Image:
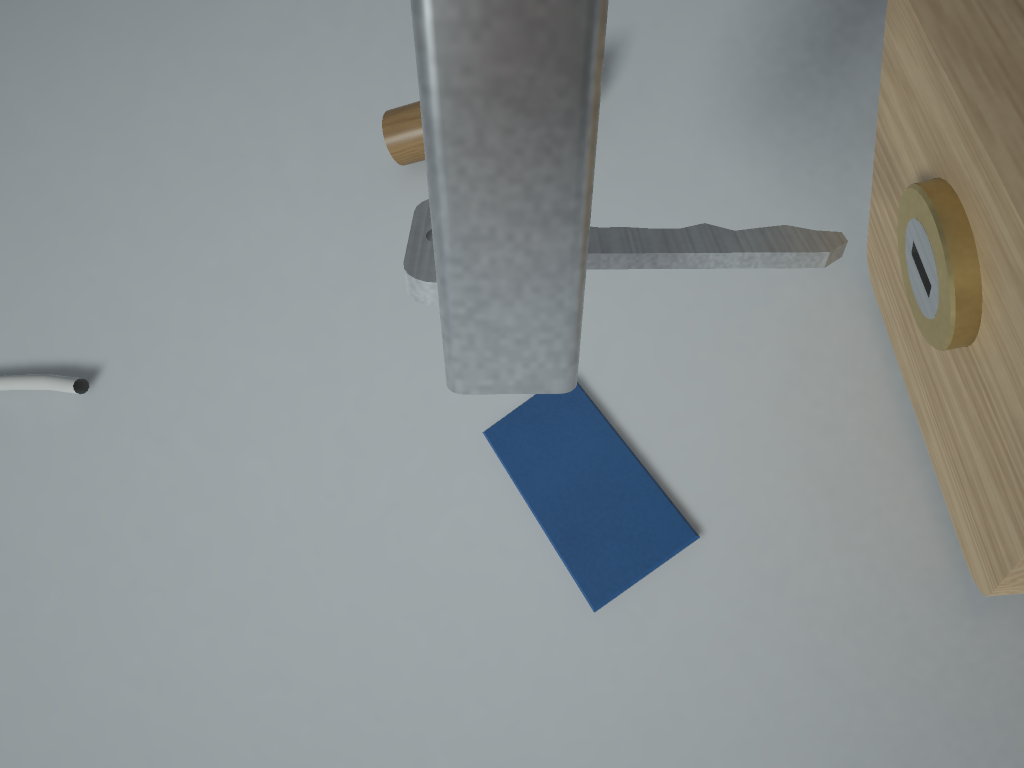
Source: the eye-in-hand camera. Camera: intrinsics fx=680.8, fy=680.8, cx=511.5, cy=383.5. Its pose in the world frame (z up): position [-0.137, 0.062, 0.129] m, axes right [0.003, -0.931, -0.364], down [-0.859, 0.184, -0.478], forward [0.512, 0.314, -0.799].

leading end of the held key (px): (841, 244)
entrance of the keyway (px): (921, 269)
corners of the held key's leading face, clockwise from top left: (841, 232), (847, 241), (842, 256), (835, 247)
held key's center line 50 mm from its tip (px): (429, 246)
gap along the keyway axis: 9.6 mm
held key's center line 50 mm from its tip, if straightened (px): (466, 330)
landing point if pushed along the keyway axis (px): (930, 224)

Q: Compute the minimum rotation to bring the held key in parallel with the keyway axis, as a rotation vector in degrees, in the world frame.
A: [-21, 0, 0]

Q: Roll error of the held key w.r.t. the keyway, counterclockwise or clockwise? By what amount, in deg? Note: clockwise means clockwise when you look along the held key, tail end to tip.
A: counterclockwise, 16°

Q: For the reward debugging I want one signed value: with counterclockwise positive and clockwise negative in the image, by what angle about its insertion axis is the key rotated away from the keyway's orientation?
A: 16°

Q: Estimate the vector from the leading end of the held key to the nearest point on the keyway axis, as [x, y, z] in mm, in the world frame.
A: [0.1, 0.0, -8.7]

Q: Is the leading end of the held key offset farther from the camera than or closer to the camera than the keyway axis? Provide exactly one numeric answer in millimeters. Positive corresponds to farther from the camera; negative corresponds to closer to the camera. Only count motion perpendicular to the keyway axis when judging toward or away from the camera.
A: -7.1

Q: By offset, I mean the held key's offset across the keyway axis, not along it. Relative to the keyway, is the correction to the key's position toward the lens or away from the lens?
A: Away from the lens

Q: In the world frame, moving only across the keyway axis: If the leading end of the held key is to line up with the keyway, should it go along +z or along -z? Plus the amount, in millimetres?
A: -z, 8.7 mm

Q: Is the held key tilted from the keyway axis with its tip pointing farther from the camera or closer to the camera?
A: farther

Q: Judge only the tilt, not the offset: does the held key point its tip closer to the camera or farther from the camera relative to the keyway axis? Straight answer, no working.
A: farther
